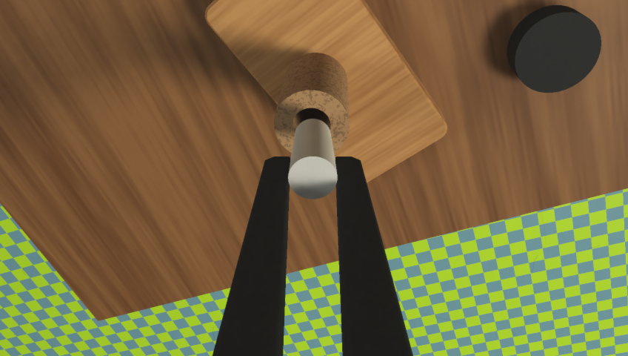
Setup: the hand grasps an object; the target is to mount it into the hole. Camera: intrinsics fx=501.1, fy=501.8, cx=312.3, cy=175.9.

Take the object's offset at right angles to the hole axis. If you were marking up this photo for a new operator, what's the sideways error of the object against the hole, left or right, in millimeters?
Right, 0.8 mm
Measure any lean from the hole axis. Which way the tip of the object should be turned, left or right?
It should be turned to the right.
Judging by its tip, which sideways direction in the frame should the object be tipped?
Right
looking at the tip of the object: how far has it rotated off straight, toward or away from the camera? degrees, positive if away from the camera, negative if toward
+2°
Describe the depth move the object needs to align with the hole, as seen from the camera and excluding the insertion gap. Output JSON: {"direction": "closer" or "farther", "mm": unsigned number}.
{"direction": "farther", "mm": 0.8}
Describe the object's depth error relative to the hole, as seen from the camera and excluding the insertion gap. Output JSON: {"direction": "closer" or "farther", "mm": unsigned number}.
{"direction": "closer", "mm": 0.8}
